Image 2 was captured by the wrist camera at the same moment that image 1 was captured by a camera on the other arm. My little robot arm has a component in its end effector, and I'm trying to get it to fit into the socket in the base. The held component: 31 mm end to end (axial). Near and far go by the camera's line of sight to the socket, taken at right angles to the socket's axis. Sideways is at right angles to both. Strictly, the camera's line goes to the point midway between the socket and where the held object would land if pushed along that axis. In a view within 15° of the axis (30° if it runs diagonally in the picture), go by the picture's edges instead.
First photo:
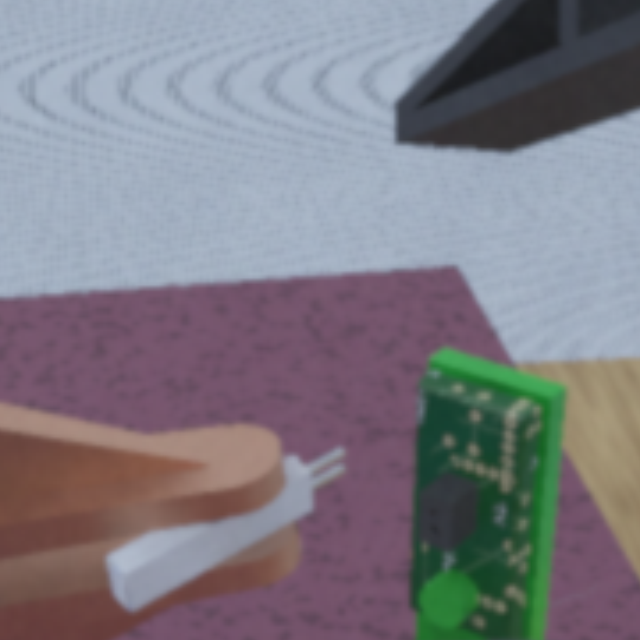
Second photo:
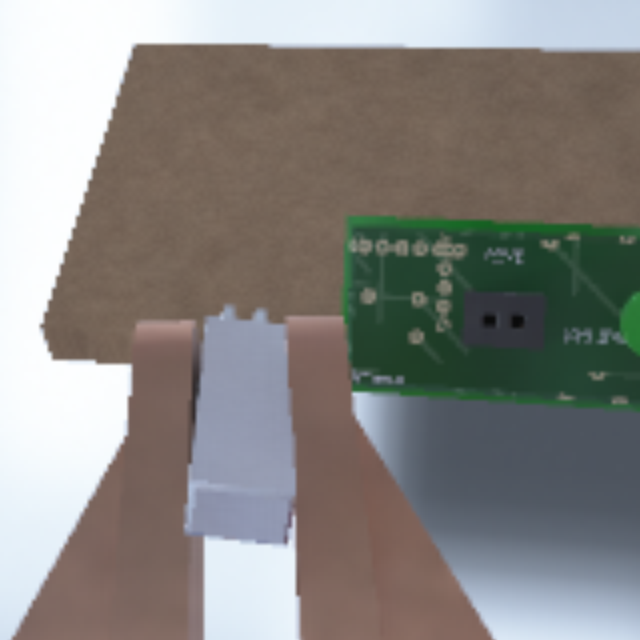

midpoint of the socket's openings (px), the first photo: (434, 522)
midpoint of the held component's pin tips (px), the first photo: (343, 459)
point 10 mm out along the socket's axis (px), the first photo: (392, 556)
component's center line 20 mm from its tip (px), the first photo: (200, 538)
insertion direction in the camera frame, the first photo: [0.60, -0.44, 0.67]
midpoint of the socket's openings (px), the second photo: (503, 321)
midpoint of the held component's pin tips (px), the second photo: (244, 311)
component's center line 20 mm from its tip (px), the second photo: (241, 427)
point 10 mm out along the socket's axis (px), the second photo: (504, 328)
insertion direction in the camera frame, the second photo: [0.20, 0.01, 0.98]
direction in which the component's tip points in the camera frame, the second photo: [0.02, -0.32, 0.95]
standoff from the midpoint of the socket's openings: 22.9 mm
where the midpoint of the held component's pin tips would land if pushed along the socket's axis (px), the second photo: (287, 299)
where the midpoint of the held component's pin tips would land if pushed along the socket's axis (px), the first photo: (448, 384)

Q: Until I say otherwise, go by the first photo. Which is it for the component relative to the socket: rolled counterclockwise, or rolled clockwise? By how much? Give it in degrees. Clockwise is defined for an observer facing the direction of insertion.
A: 7 degrees clockwise

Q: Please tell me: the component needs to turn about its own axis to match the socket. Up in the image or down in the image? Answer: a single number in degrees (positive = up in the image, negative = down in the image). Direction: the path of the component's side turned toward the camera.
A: +7

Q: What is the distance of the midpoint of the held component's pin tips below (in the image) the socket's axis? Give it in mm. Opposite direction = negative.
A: -13.0

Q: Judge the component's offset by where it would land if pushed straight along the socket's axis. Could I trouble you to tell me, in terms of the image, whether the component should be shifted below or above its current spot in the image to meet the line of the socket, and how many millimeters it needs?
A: Below, 13.0 mm

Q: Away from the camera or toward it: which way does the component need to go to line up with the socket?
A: away

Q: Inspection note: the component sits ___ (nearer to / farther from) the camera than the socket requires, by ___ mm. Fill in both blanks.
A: Nearer to, 16.1 mm

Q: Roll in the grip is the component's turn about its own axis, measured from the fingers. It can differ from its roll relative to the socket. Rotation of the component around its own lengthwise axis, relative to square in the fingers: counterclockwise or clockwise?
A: clockwise

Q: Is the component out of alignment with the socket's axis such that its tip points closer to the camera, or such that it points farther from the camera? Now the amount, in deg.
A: 21 degrees closer

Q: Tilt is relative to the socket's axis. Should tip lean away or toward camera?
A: away
